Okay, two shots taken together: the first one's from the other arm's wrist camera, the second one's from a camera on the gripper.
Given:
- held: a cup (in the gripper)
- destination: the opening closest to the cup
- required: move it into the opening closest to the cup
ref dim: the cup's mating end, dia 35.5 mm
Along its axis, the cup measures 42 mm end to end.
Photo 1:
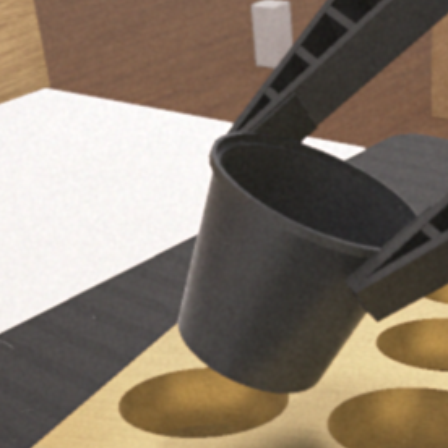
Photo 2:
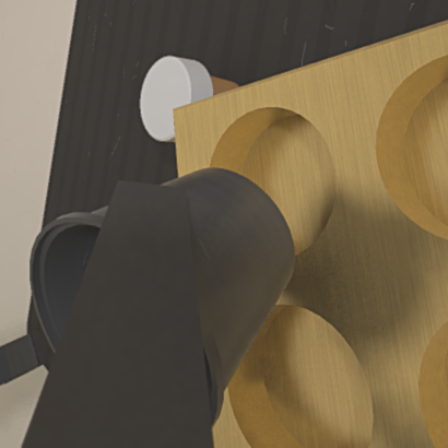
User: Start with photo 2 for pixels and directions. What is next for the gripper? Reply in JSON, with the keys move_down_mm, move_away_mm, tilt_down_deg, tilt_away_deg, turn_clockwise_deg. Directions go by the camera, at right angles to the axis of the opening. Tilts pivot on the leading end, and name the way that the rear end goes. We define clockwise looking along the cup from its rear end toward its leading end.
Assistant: {"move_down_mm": -13.4, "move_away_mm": -0.2, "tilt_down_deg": -25, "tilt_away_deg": 1, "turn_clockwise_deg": 0}
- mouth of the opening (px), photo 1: (204, 400)
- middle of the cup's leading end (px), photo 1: (251, 345)
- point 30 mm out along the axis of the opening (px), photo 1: (197, 281)
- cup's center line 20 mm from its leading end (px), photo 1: (283, 273)
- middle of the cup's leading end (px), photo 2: (229, 234)
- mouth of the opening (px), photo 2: (266, 182)
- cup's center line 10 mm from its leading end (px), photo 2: (206, 254)
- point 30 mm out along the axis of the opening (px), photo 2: (192, 177)
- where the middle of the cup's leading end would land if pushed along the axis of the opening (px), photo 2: (266, 232)
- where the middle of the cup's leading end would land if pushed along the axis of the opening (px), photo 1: (253, 408)

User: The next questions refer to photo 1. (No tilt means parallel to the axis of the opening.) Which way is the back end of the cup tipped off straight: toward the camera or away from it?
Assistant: The back end is tipped toward the camera.

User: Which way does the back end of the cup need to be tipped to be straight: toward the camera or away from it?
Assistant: The back end needs to be tipped away from the camera.
